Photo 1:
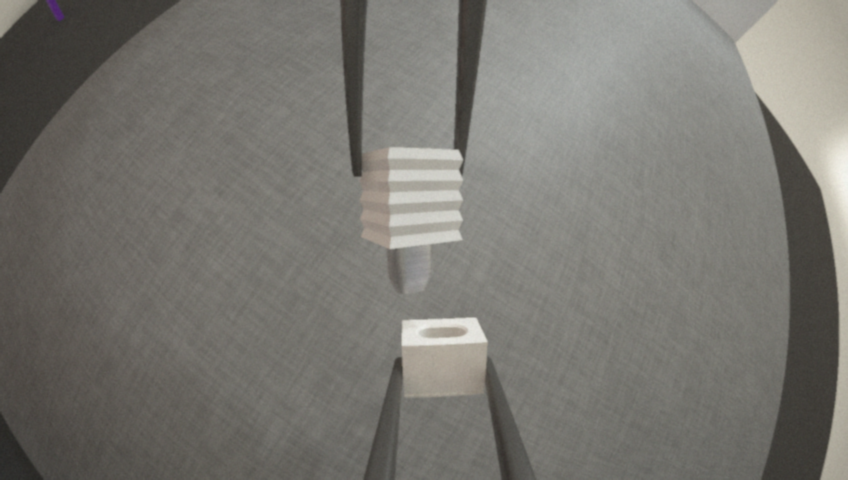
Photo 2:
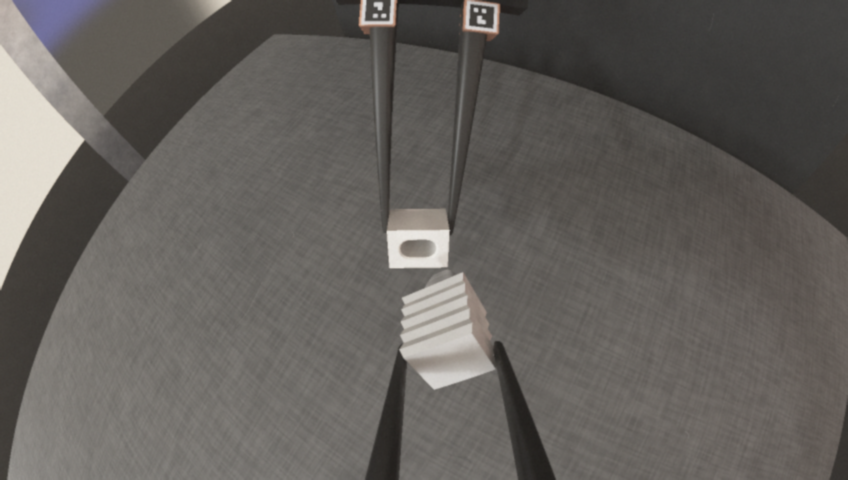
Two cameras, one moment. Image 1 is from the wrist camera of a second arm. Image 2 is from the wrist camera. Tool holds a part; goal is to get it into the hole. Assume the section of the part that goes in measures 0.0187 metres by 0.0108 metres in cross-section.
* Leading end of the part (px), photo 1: [410, 290]
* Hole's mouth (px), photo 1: [442, 330]
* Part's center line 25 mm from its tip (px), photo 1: [409, 226]
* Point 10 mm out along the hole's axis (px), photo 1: [442, 307]
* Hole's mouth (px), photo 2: [418, 249]
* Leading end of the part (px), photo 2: [442, 277]
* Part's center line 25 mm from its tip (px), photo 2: [446, 312]
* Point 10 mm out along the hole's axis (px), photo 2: [418, 261]
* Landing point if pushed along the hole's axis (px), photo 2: [440, 259]
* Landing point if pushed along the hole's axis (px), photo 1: [411, 325]

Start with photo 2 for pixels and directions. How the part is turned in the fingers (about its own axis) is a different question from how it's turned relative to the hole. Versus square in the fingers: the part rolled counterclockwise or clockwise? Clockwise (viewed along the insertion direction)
Counterclockwise

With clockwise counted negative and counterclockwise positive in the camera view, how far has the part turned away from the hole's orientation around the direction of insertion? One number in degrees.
+28°

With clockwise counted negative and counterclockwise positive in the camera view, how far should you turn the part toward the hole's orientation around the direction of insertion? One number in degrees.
-28°

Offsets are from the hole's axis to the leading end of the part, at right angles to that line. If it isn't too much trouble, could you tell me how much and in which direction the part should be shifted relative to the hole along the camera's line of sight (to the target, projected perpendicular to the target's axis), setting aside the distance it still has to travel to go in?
7.0 mm toward the camera

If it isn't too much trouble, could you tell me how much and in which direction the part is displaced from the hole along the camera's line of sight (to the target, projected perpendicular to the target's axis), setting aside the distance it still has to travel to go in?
7.0 mm away from the camera

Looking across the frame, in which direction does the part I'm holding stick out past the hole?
To the right.

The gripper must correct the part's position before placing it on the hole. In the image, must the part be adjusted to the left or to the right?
To the left
